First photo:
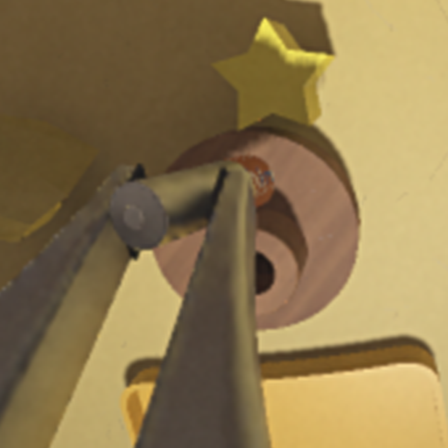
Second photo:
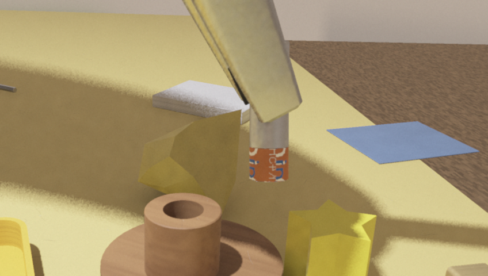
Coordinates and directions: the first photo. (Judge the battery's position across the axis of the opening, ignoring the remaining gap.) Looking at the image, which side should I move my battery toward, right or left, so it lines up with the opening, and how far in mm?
Left, 2.8 mm

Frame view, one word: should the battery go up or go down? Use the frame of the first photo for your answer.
down

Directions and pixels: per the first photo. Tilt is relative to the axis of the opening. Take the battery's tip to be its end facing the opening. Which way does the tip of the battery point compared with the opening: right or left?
Right

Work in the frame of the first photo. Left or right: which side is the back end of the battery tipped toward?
Left

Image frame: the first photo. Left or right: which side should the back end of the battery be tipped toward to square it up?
Right
